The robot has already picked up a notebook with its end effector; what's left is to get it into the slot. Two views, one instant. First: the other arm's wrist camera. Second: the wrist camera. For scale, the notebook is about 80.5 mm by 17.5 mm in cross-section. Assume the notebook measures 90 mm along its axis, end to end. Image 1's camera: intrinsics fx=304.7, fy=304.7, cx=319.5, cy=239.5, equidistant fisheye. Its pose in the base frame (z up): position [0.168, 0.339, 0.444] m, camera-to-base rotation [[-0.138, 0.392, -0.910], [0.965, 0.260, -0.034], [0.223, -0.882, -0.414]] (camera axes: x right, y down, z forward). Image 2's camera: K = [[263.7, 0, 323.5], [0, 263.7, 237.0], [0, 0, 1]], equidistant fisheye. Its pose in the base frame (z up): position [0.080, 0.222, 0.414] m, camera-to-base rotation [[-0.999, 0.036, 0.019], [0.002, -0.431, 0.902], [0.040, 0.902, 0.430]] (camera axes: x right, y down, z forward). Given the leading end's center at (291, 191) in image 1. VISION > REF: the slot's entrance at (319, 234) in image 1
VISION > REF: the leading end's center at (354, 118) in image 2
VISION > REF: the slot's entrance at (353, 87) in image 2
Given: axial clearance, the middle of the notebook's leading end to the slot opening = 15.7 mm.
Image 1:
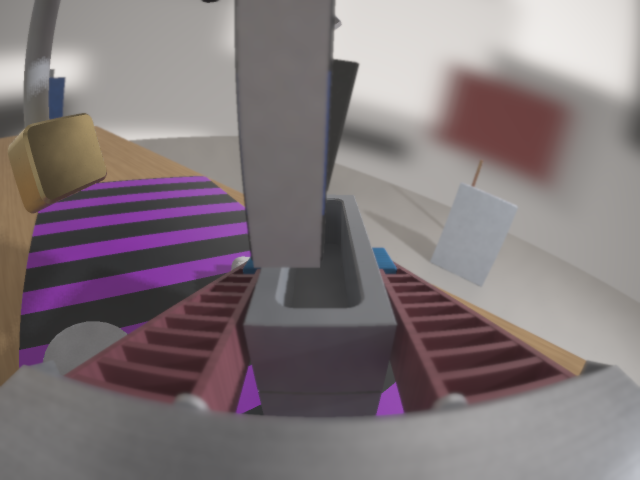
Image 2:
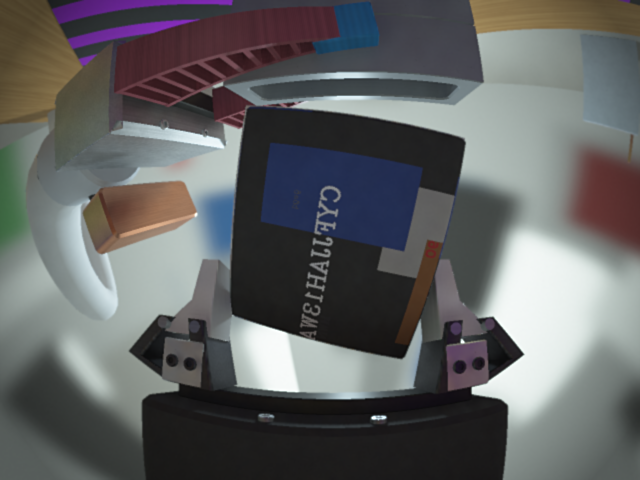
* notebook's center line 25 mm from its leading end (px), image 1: (291, 120)
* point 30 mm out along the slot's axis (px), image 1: (319, 150)
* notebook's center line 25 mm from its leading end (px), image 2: (343, 184)
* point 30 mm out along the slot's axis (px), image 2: (353, 158)
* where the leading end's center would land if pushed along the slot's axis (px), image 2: (353, 79)
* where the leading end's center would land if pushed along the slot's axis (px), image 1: (293, 233)
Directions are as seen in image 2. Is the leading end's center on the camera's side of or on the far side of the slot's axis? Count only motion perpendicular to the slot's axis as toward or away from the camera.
camera's side
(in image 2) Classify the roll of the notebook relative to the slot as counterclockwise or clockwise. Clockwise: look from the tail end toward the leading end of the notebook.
counterclockwise
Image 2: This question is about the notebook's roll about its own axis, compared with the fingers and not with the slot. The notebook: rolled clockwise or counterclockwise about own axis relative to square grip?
counterclockwise
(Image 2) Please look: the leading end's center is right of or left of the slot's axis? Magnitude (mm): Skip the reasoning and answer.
0.4 mm right
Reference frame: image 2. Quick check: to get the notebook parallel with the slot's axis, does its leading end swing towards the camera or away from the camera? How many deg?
2° away
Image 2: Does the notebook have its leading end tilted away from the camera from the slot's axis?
no
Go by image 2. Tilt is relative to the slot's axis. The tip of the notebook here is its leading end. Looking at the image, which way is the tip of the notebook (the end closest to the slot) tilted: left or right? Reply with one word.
right
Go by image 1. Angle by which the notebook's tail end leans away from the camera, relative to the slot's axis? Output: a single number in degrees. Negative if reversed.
-10
